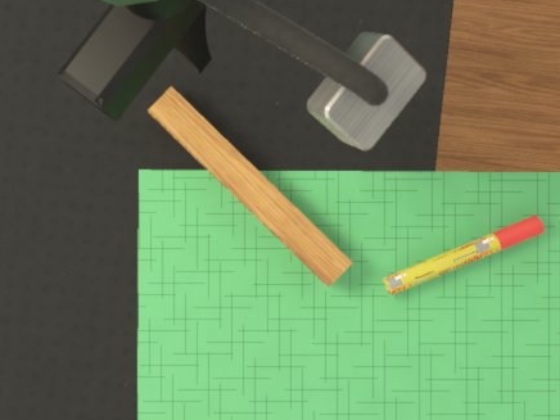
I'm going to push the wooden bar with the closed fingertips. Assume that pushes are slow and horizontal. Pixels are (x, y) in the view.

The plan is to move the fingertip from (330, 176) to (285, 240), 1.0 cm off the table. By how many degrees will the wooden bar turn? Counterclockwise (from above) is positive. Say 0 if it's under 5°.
-17

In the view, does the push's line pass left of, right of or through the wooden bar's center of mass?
Right of it

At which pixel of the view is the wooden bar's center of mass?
(248, 186)

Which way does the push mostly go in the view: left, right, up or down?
down
